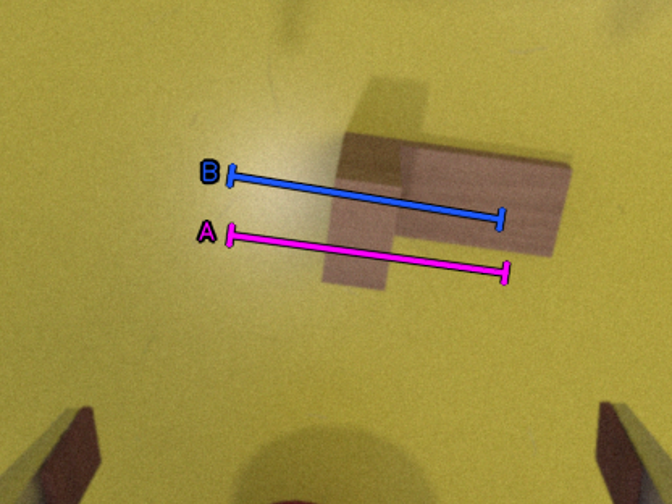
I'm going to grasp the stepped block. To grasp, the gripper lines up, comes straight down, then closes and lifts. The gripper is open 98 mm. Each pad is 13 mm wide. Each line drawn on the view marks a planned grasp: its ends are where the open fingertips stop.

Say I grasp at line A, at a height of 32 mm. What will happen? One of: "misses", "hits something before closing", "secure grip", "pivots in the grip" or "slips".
secure grip
